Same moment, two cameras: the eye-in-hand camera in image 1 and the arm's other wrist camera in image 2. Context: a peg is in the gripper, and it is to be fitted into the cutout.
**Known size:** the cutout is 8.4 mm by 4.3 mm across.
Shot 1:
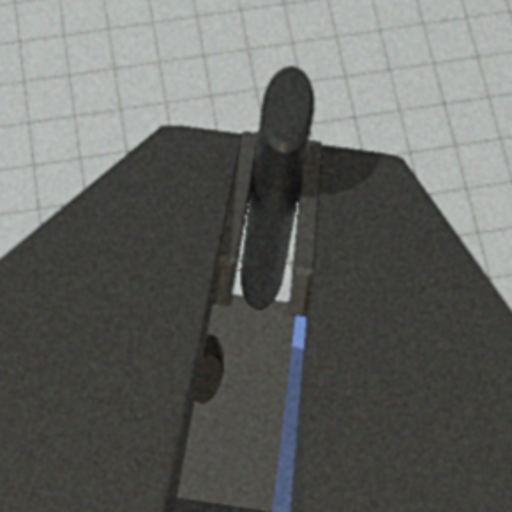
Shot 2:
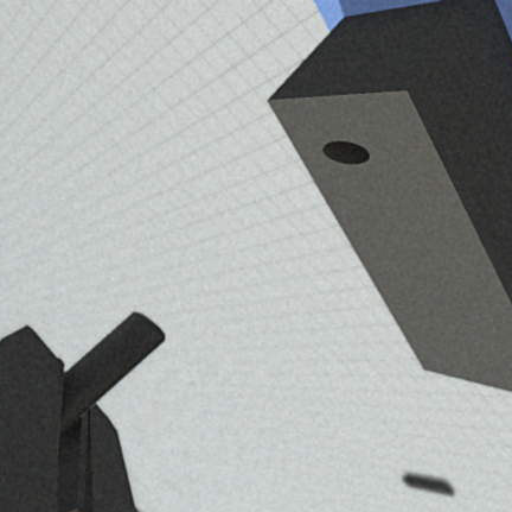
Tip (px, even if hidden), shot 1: [262, 272]
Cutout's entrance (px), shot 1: [205, 368]
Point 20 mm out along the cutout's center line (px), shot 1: [205, 323]
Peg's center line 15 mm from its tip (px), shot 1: [275, 185]
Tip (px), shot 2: [151, 323]
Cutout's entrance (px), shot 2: [345, 152]
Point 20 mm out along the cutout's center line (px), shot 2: [261, 250]
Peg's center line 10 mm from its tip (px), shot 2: [92, 376]
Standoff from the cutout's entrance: 39 mm
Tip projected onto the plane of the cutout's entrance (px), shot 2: [328, 123]
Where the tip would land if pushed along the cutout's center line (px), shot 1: [249, 372]
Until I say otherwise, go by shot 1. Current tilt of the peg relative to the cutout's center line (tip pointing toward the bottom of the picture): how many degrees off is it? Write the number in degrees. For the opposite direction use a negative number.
+10.9
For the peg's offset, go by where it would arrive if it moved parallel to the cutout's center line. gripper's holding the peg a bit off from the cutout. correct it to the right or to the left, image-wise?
to the left
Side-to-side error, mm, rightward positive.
5 mm
